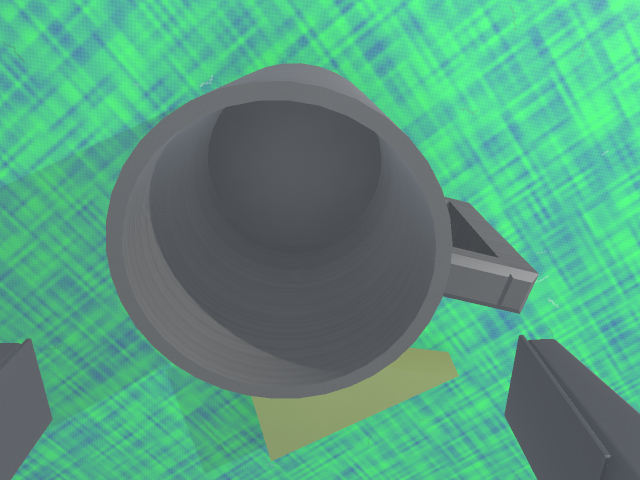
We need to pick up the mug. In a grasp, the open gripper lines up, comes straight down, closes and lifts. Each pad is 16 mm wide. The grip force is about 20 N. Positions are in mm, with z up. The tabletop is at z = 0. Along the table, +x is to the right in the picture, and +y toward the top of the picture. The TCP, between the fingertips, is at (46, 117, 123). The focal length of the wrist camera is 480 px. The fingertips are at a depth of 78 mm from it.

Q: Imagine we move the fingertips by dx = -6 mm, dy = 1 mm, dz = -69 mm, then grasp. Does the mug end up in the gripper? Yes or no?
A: No

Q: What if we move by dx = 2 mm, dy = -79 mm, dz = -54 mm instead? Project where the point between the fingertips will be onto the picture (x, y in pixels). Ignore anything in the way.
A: (304, 469)

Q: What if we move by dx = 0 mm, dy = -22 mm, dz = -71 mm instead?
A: (295, 291)
